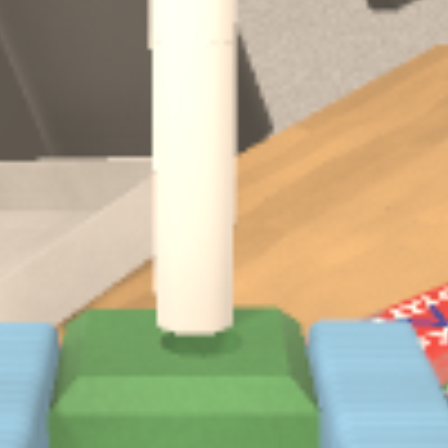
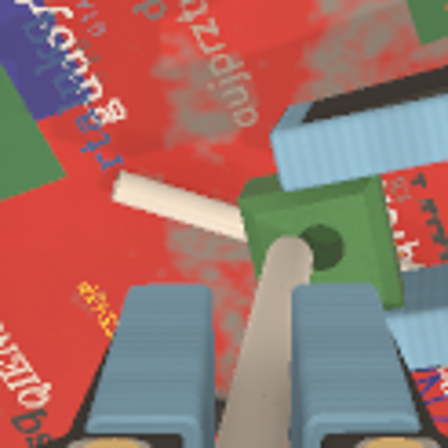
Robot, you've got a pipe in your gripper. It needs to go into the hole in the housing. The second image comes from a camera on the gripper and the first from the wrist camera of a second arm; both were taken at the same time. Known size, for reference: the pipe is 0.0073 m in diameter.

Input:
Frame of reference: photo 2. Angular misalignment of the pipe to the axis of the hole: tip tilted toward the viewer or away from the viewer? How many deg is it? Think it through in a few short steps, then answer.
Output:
If it were straight, the pipe would be seen about 17° from end-on
It's seen about 17° from end-on
Its back end leans 17 - 17 = 0°
So: 0 degrees
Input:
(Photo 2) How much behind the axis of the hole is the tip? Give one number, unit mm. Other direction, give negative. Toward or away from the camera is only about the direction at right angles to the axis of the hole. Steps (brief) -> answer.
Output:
Photo 2: tip at (289, 257), hole at (320, 247)
Photo 1: tip at (195, 320), hole at (202, 341)
Let g be the gap along the axis, d the offset away from photo 2's camera, and s the offset to the right in photo 2
s ≈ -4.4 mm
In photo 2 it looks 2.5 mm out along the axis: 0.29 g + 0.96 d + 0.04 s = 2.5
In photo 1 it looks 2.0 mm out along the axis: 0.93 g + 0.15 d - 0.32 s = 2.0
Solving: g = 0.2 mm, d = 2.7 mm
So: 2.7
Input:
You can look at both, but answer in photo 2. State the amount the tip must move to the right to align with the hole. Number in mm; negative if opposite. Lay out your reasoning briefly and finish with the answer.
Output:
Tip at (289, 257), hole at (320, 247)
Gap along the axis ≈ 0.2 mm
Pushed straight in, it lands at (289, 257)
Its miss has a component of 27.5 px to the left
Scale that way ≈ 6.3 px/mm
Offset = 27.5 / 6.3 = 4.4 mm
So: 4.4
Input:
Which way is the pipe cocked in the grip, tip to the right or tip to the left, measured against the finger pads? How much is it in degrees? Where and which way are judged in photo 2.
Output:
Right, 5 degrees
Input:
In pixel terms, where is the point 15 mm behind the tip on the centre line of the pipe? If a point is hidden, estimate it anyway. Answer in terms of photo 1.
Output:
(193, 165)
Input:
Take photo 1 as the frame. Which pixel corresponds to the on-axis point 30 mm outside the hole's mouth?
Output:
(201, 7)
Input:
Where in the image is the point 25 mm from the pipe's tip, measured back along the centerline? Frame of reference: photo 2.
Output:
(279, 308)
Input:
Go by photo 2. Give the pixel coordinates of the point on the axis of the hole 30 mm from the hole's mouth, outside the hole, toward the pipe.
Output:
(307, 309)
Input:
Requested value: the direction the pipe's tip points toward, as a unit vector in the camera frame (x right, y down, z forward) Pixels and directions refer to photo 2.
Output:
[0.10, -0.31, 0.94]
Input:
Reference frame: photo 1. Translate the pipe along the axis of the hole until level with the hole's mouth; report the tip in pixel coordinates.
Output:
(195, 322)
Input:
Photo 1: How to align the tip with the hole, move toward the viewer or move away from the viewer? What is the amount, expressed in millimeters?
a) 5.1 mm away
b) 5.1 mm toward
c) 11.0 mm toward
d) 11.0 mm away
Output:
b
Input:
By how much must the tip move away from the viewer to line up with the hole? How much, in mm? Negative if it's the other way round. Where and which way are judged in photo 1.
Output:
-5.1
